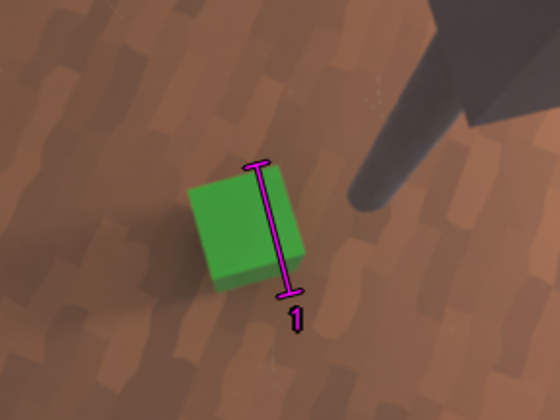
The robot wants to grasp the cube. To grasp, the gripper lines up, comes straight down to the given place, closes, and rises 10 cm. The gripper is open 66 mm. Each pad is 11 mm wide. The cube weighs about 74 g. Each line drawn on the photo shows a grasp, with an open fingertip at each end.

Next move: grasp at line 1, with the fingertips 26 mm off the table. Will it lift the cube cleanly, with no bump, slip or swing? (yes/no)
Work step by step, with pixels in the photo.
Open fingertips: (256, 165) and (289, 293)
Way in: clear.
The fingers overlap it by 18 mm from their tips.
Width at the pads: 42 mm
Once gripped, the pads press on it head-on.
Weight: about 74 g
Center of mass: (245, 232), 13 mm horizontally from the middle of where it's gripped
The pads can hold that.
Answer: yes
